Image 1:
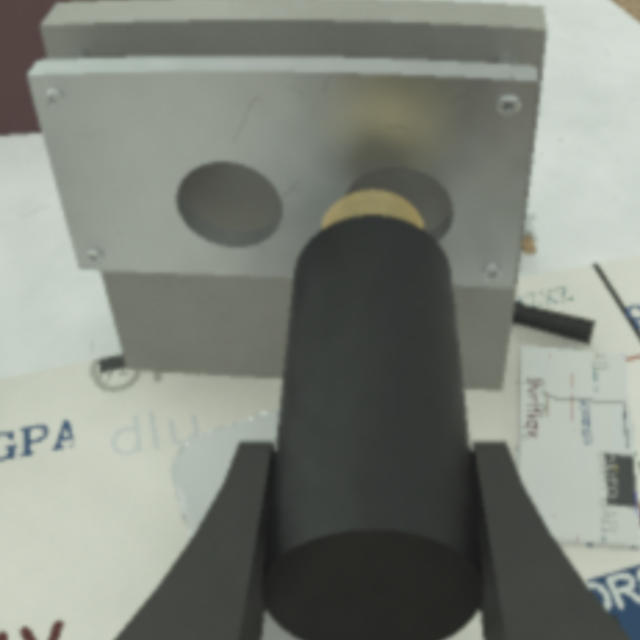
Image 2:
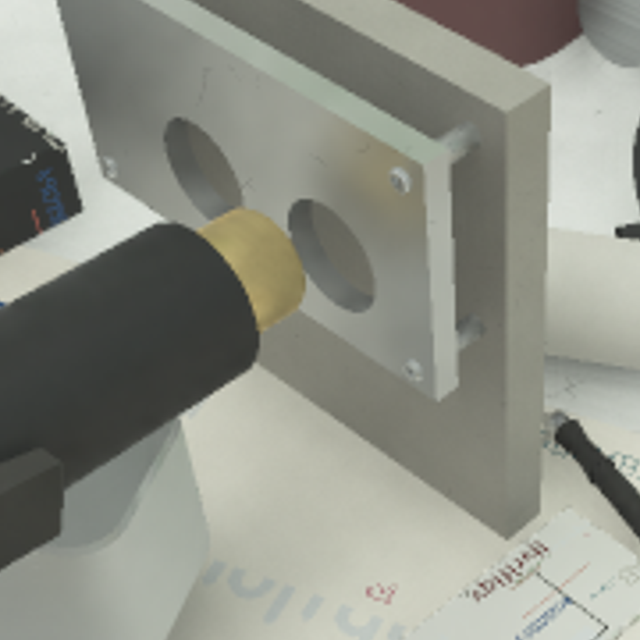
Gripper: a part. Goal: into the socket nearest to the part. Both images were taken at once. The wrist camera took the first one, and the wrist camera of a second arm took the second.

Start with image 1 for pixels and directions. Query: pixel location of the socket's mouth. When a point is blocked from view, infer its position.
(398, 212)

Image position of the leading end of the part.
(372, 232)

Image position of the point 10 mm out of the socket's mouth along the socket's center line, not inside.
(395, 241)

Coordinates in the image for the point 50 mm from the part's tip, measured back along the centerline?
(372, 399)

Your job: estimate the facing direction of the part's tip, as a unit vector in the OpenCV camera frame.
[0.02, -0.65, 0.76]

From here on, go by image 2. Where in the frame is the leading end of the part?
(265, 260)

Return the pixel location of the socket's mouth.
(331, 256)

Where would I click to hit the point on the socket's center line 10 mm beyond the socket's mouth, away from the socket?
(292, 282)

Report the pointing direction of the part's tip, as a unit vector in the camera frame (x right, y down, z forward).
[0.61, -0.55, 0.57]

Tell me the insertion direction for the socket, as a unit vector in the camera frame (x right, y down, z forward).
[0.67, -0.58, 0.46]

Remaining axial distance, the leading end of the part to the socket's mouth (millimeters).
11.9 mm

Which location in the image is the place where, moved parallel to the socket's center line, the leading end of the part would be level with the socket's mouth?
(312, 230)

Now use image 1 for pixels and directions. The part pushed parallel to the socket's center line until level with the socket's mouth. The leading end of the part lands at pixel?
(376, 197)

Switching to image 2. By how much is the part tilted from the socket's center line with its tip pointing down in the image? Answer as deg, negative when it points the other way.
1

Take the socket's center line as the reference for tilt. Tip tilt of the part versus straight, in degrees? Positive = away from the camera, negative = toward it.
+8°

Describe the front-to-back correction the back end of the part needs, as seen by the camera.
Leaning away from the camera
